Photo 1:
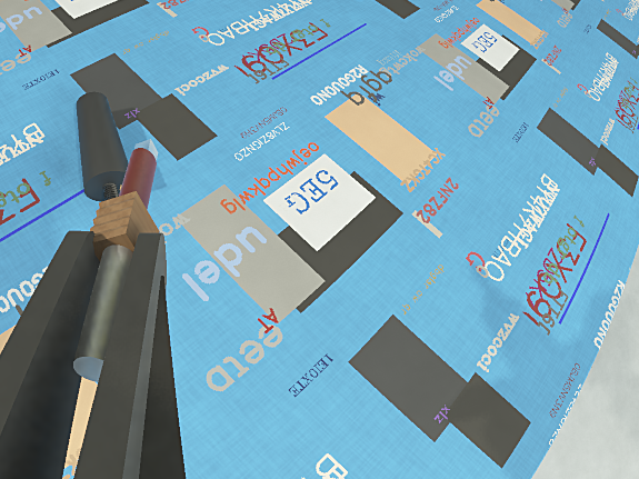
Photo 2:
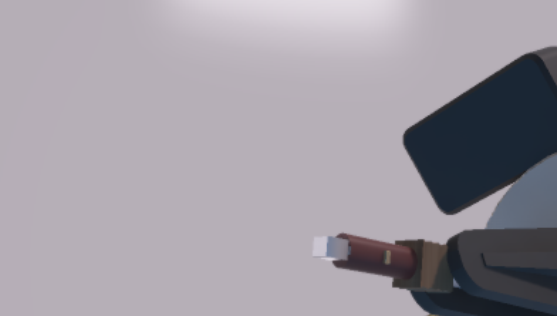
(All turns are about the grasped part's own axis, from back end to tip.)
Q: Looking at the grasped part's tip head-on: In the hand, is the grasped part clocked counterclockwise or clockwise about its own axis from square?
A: Clockwise

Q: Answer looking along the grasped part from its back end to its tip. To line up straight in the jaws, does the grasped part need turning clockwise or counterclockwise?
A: Clockwise

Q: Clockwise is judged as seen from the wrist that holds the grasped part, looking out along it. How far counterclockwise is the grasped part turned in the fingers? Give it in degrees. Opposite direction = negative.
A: 21
